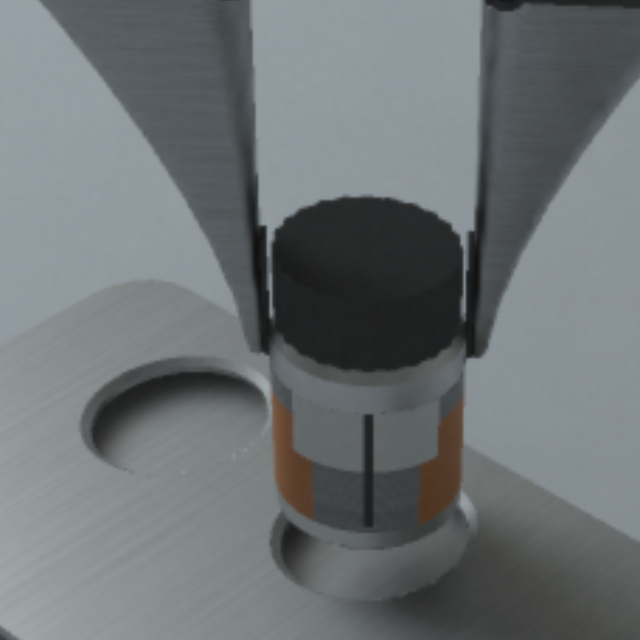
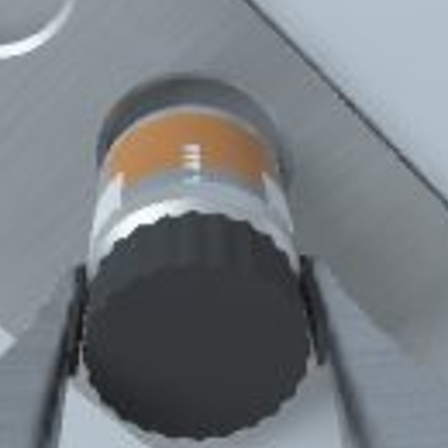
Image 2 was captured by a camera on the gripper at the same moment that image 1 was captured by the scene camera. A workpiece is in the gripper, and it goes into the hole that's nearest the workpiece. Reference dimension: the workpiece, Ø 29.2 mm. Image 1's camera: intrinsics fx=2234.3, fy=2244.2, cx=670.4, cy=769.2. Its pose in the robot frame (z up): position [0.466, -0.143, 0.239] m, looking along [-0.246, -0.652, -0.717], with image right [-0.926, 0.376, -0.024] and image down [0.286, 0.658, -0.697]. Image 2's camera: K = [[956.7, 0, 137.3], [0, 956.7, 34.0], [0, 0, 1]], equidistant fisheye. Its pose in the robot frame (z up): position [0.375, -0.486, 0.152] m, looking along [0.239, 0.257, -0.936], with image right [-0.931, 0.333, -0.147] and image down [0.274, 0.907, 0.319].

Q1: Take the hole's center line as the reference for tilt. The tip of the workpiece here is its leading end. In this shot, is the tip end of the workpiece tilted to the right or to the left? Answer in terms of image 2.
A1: It's tilted to the left.
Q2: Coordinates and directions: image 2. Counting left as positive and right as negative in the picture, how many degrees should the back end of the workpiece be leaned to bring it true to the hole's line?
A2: 6.6°
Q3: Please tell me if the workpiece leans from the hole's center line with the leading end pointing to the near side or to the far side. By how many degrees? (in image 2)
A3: 1.4 deg to the far side
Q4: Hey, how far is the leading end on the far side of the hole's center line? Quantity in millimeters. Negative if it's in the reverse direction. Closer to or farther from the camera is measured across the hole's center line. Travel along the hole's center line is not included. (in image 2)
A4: 0.2
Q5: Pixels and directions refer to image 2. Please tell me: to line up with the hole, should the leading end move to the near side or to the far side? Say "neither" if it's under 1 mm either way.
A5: neither
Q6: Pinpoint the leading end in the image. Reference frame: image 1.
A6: (368, 498)
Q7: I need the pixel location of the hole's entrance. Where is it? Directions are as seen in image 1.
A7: (374, 531)
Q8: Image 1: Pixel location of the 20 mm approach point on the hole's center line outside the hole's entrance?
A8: (358, 431)
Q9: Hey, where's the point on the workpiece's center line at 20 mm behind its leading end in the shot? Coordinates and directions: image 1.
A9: (368, 395)
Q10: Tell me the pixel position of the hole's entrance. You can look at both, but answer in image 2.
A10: (194, 163)
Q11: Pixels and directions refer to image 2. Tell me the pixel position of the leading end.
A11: (189, 183)
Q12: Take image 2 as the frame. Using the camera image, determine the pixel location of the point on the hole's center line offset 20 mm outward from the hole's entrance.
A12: (181, 222)
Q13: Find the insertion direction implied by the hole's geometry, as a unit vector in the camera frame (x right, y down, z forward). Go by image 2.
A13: [0.15, -0.32, 0.94]
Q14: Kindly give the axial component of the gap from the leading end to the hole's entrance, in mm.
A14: 6.9
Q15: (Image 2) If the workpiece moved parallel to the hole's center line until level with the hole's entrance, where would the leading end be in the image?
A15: (193, 164)
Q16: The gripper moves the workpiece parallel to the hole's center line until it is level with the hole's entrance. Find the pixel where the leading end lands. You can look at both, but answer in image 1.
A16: (373, 532)
